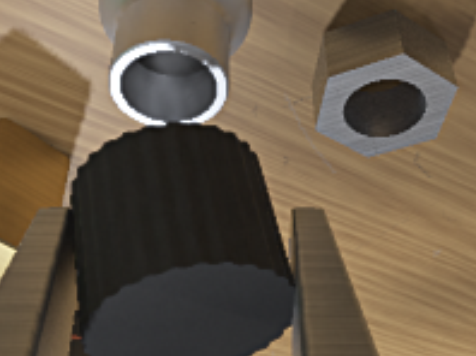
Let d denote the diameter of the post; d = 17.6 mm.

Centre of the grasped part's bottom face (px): (167, 188)
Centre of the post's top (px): (168, 88)
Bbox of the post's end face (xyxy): [107, 41, 228, 129]
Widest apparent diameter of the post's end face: 121 px
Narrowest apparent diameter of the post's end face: 87 px
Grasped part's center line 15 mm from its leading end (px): (185, 286)
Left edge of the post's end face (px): (107, 82)
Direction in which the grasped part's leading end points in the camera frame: [-0.20, -0.75, 0.63]
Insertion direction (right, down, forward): [0.00, -0.76, 0.65]
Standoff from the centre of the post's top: 18.3 mm
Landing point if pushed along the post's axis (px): (176, 90)

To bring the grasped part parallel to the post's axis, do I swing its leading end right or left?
Right

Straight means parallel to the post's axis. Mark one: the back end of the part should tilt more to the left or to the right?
left
